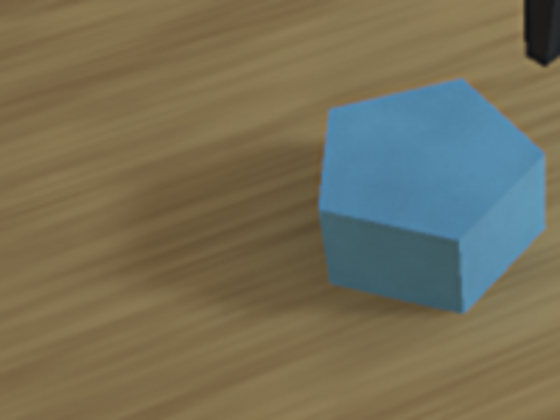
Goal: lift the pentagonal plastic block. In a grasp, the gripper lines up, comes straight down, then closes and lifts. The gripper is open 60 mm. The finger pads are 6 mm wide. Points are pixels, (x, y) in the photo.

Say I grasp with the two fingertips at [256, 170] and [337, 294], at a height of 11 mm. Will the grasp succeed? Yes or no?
No
